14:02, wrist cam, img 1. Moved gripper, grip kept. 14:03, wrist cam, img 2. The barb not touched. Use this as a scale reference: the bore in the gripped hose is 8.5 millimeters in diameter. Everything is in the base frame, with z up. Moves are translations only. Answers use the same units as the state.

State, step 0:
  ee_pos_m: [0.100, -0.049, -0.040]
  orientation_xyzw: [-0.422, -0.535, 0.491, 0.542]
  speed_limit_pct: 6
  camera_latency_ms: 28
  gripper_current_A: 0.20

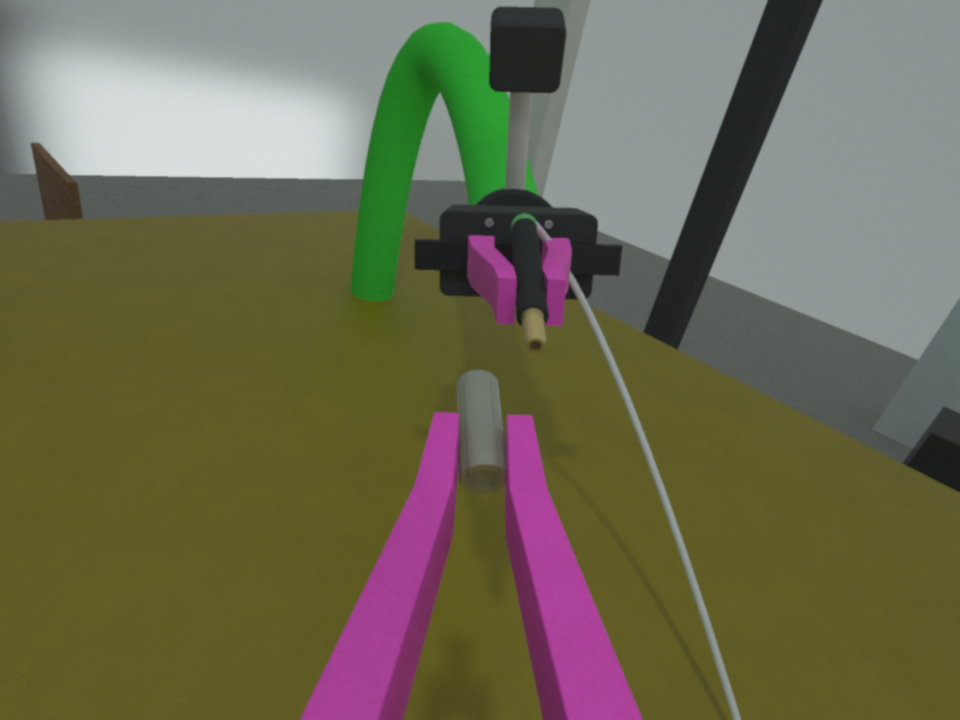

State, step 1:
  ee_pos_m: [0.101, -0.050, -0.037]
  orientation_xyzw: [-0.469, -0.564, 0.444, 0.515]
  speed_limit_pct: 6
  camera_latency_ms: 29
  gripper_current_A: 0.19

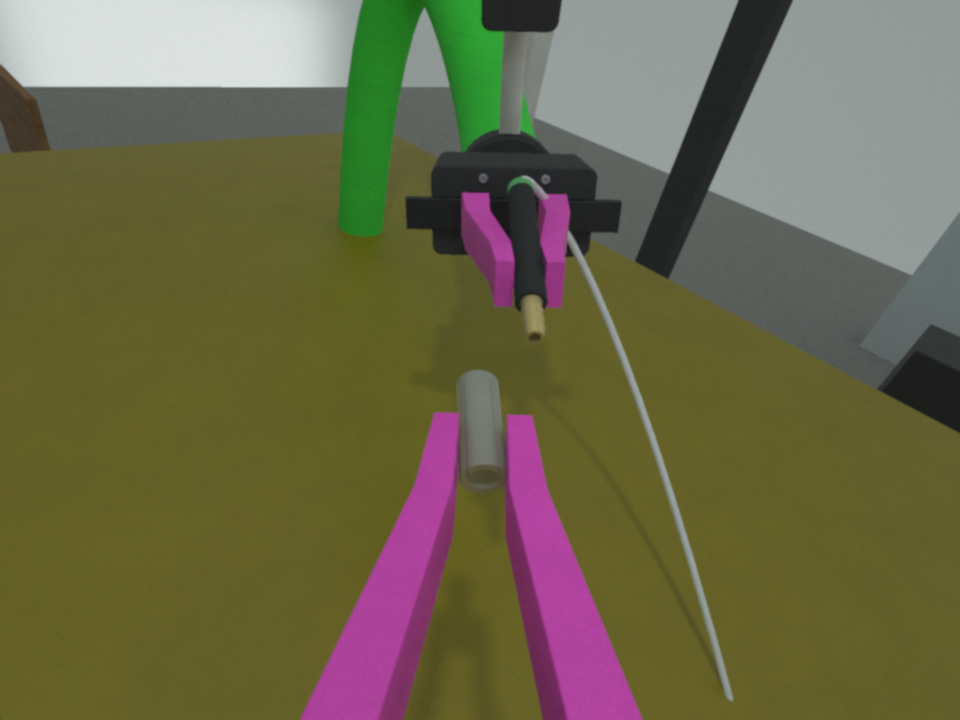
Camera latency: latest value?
29 ms
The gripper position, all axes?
[0.101, -0.050, -0.037]
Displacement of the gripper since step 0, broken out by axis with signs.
[0.001, -0.001, 0.003]
